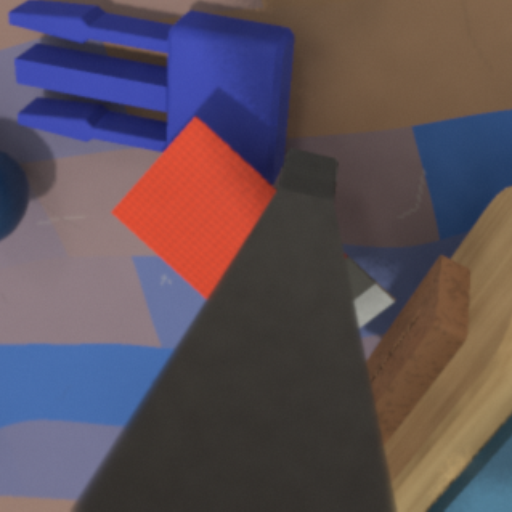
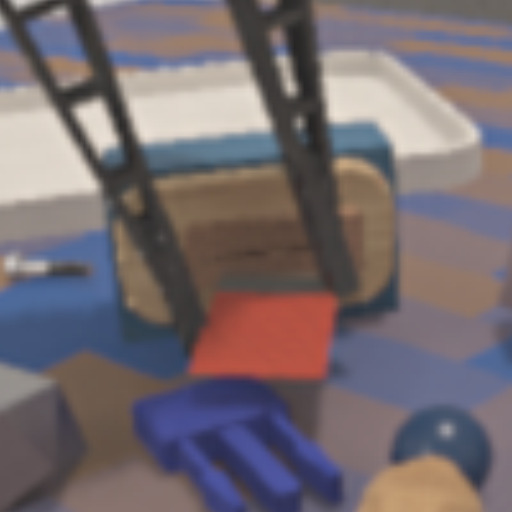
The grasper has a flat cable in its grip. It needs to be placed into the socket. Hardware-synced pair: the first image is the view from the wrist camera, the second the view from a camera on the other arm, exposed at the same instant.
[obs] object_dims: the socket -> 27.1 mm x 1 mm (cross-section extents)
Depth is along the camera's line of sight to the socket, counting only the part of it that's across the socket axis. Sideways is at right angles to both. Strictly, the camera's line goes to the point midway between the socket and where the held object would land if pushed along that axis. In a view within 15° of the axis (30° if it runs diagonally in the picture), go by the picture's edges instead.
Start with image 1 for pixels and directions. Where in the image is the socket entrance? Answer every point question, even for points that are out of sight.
[378, 369]
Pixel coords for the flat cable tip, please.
[341, 340]
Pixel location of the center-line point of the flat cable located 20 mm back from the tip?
[250, 256]
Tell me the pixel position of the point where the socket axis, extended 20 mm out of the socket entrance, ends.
[265, 314]
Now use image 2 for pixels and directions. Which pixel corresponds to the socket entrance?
[276, 252]
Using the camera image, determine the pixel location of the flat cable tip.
[281, 271]
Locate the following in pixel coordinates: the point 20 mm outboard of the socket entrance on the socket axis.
[287, 284]
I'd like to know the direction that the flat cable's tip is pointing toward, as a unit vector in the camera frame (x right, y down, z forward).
[0.14, -0.55, 0.82]
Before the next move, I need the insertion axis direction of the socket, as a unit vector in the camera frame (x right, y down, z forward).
[-0.10, -0.43, 0.90]
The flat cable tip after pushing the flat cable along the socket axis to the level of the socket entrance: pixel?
[277, 260]
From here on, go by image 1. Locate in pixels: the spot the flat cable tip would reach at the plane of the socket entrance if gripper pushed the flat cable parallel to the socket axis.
[380, 359]
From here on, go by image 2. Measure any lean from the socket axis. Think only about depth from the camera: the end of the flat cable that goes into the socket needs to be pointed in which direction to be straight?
Away from the camera
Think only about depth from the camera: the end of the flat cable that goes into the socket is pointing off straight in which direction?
Toward the camera
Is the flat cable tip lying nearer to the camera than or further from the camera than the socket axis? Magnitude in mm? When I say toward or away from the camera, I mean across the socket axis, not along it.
2.1 mm further
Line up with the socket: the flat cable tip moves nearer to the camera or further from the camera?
nearer
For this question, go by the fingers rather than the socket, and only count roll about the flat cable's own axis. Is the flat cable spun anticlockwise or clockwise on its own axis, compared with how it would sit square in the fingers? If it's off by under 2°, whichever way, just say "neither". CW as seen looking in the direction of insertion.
clockwise
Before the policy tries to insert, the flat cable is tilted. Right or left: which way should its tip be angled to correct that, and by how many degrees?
Left, 16 degrees
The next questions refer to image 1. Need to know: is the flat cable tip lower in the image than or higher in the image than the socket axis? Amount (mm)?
1.4 mm higher
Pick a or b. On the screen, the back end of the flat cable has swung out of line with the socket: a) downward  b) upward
b
